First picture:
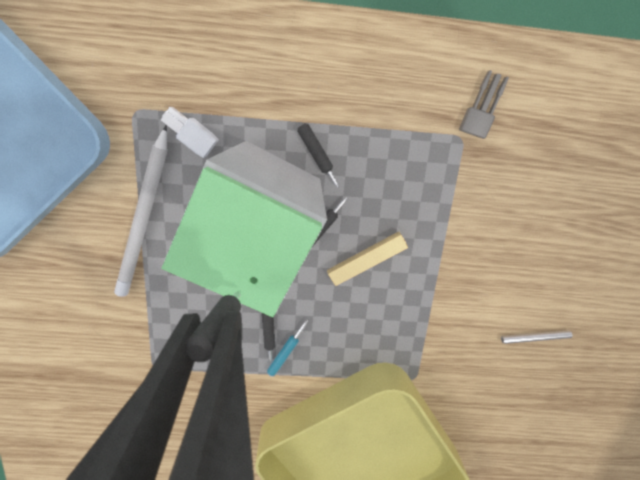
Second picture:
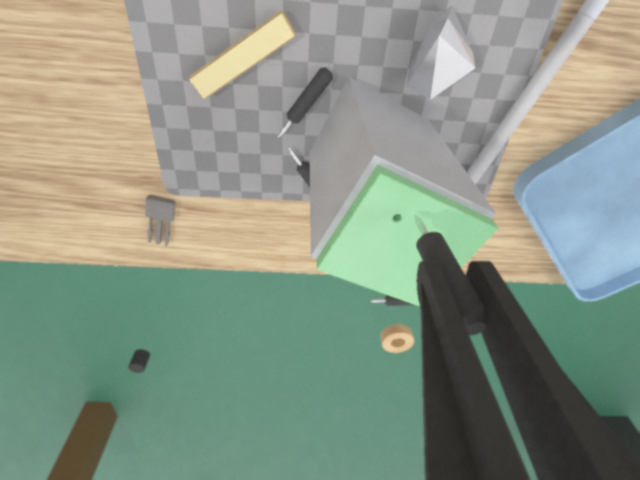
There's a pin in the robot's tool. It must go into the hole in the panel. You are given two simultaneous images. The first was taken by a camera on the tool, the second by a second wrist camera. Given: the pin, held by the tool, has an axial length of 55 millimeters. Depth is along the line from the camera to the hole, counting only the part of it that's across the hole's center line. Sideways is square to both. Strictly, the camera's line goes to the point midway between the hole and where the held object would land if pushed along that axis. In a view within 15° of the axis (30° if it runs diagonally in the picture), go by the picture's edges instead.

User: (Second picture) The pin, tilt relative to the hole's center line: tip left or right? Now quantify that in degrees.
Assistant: 4° left
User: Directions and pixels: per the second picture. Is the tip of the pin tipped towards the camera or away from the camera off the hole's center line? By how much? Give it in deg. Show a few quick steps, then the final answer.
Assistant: If it were straight, the pin would be seen about 37° from end-on
It's seen about 43° from end-on
Its tail end leans 43 - 37 = 6° away from the camera, so its tip points towards the camera
So: 6° towards
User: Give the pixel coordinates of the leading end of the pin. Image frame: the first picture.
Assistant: (240, 290)
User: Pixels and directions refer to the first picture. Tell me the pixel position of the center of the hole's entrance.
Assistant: (253, 280)
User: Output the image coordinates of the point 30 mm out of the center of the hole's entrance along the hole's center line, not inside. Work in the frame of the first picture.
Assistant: (243, 312)
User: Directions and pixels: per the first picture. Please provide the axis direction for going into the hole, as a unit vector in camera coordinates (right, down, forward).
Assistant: [-0.03, -0.33, 0.94]
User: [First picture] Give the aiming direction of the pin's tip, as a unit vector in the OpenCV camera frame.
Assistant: [0.07, -0.26, 0.96]
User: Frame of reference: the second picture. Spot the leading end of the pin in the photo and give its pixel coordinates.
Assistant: (415, 214)
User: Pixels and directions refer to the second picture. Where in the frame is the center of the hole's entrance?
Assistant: (397, 218)
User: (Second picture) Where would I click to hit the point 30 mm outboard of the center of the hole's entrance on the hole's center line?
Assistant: (413, 267)
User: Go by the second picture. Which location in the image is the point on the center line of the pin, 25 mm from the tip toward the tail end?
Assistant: (437, 257)
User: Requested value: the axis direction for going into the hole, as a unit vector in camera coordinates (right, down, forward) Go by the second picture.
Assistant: [-0.03, -0.61, 0.79]
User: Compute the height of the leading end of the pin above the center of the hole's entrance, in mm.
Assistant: 2.8
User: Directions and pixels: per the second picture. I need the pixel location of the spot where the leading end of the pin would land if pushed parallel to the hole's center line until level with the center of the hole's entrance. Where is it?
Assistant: (413, 210)
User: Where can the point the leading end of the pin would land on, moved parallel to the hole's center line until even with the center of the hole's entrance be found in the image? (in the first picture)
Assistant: (241, 287)
